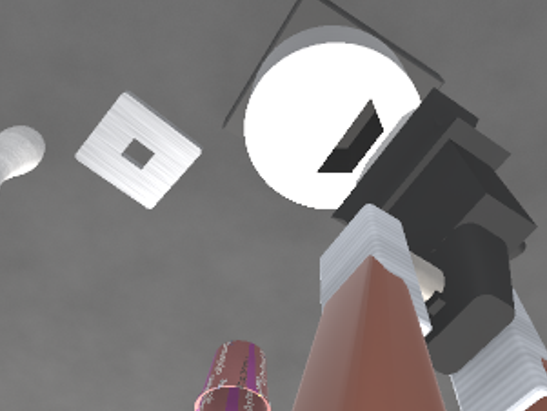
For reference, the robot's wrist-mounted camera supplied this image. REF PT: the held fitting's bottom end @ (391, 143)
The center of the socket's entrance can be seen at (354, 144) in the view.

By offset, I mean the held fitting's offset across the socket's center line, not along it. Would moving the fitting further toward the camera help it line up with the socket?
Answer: No
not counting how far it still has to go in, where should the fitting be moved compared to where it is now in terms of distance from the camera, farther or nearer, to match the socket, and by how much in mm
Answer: farther, 1 mm
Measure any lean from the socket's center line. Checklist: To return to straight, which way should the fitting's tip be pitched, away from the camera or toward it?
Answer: The tip should be pitched 3° toward the camera.
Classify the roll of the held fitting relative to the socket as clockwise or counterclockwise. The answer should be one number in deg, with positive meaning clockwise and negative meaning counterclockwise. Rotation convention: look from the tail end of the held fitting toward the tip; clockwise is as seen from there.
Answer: 1
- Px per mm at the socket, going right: 2.4
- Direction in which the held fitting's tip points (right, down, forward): [0.02, -0.43, 0.90]
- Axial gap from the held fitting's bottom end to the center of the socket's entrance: 11 mm
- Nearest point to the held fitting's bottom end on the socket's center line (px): (357, 156)
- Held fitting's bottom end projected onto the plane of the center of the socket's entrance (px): (387, 132)
